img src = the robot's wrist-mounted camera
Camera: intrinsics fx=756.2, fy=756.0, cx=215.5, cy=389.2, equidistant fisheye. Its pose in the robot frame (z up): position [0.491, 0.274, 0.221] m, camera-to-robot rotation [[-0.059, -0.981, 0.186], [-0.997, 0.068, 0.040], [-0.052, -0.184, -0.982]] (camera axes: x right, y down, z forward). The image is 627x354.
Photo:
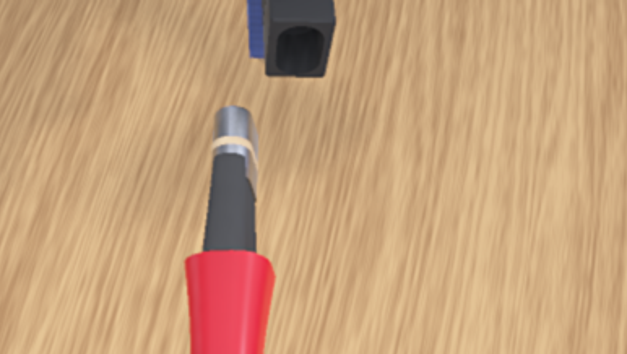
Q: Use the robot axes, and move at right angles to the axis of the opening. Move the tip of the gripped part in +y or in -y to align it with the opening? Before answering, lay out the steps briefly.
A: Move right ≈ 9.7 mm, along [-0.05, -1.00, 0.03]
Move away from the camera ≈ -3.3 mm, along [-0.02, -0.03, -1.00]
y: 9.7 × -1.0 + -3.3 × -0.03 = -9.6 mm
=> -y
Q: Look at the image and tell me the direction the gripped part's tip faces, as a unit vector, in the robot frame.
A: [0.99, -0.10, -0.03]
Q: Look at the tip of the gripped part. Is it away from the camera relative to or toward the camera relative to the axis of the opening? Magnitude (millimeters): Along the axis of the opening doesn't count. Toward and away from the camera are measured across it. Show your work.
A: Tip at (236, 124), opening at (299, 51)
Gap along the axis ≈ 11.0 mm
Pushed straight in, it lands at (235, 65)
Its miss has a component of 12.6 px away from the camera
Scale that way ≈ 3.85 px/mm
Offset = 12.6 / 3.85 = 3.3 mm
=> away, 3.3 mm
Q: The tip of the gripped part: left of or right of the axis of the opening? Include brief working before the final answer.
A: Tip at (236, 124), opening at (299, 51)
Gap along the axis ≈ 11.0 mm
Pushed straight in, it lands at (235, 65)
Its miss has a component of 64.5 px left
Scale that way ≈ 6.62 px/mm
Offset = 64.5 / 6.62 = 9.7 mm
=> left
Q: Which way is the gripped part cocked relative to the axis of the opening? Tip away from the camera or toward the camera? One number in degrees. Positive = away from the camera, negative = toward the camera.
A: +1
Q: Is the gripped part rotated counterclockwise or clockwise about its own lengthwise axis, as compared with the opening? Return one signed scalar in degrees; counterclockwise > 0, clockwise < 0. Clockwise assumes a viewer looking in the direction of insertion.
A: +11
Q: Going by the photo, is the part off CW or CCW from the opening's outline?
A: It's off 11° CCW.
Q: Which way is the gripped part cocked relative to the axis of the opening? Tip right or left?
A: right
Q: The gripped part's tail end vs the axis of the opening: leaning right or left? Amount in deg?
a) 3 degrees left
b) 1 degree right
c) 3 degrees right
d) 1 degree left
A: a
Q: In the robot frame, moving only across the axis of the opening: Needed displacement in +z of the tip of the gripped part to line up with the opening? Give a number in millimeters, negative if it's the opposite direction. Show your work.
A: Move right ≈ 9.7 mm, along [-0.05, -1.00, 0.03]
Move away from the camera ≈ -3.3 mm, along [-0.02, -0.03, -1.00]
z: 9.7 × 0.03 + -3.3 × -1.0 = 3.6 mm
=> +3.6
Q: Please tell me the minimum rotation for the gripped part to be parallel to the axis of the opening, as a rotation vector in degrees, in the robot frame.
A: [0, 0, 3]
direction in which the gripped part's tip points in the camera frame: [0.04, -0.98, 0.21]
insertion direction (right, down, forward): [-0.01, -0.98, 0.21]
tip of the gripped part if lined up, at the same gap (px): (303, 110)
